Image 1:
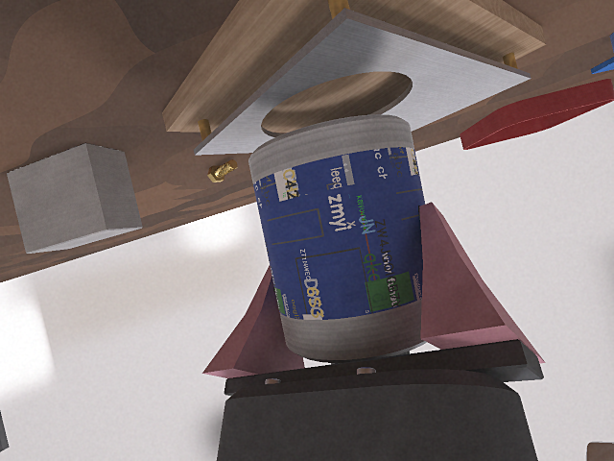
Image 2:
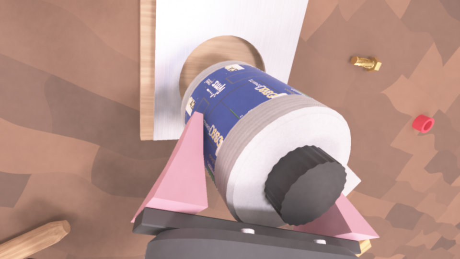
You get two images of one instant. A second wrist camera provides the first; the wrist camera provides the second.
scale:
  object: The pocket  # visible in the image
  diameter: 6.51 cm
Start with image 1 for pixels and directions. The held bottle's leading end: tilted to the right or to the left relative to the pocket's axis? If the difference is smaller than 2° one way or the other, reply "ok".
right
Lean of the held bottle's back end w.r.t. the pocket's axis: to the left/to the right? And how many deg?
left, 2°
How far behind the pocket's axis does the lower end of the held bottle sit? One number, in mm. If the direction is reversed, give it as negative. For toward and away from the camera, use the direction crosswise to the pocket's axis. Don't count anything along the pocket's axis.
-10.6
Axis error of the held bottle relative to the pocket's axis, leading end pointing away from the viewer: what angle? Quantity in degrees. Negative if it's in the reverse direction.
-1
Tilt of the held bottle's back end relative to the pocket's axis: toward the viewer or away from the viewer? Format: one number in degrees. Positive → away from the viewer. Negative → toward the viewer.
1
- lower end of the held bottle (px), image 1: (326, 142)
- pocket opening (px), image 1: (335, 111)
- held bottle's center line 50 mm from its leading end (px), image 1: (351, 264)
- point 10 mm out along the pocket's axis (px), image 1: (340, 134)
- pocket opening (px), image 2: (225, 83)
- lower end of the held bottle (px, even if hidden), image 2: (226, 107)
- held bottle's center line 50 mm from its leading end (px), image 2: (264, 145)
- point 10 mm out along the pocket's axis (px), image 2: (230, 88)
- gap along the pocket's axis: 14.4 mm
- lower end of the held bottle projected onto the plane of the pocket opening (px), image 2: (219, 99)
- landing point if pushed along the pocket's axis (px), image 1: (318, 107)
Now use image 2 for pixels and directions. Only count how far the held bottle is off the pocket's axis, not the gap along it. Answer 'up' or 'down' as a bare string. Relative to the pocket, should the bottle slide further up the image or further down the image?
up
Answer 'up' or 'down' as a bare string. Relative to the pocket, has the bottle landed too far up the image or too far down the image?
down
